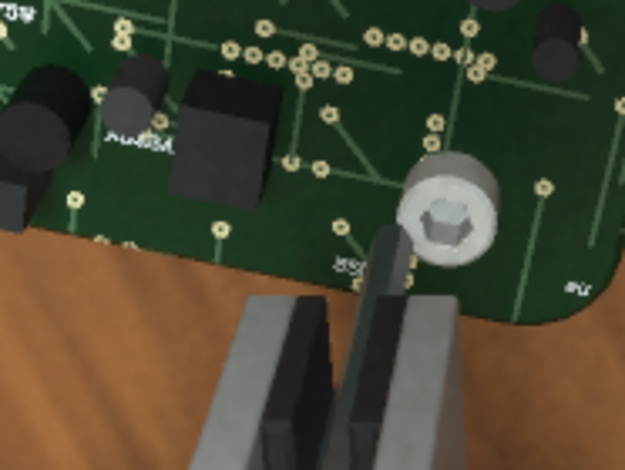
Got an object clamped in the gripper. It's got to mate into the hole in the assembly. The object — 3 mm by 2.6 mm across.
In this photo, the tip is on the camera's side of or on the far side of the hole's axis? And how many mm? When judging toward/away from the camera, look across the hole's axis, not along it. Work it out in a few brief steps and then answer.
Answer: Tip at (393, 241), hole at (446, 224)
Gap along the axis ≈ 1.1 mm
Pushed straight in, it lands at (394, 234)
Its miss has a component of 20.9 px away from the camera
Scale that way ≈ 12.81 px/mm
Offset = 20.9 / 12.81 = 1.6 mm
Answer: Far side, 1.6 mm
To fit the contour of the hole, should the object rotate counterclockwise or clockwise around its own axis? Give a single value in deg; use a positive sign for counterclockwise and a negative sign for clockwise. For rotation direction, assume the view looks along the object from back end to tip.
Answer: -13
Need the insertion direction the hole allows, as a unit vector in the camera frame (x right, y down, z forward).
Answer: [0.01, -0.53, 0.85]
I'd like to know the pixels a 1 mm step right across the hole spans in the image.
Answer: 14.3
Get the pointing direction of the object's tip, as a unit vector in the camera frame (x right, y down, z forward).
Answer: [0.01, -0.53, 0.85]
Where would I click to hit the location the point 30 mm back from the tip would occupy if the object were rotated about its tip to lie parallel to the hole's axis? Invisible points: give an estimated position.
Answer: (343, 463)
